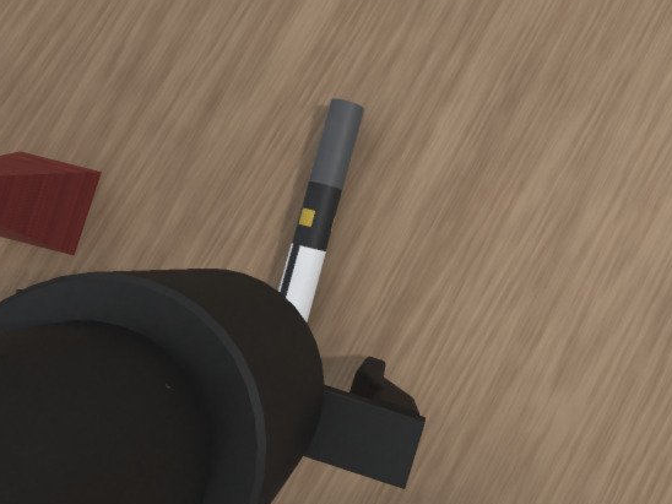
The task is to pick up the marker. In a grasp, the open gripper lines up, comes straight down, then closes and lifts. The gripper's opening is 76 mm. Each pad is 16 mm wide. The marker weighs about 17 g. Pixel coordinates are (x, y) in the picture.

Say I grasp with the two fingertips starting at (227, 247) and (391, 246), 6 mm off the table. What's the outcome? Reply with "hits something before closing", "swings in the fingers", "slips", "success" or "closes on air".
slips
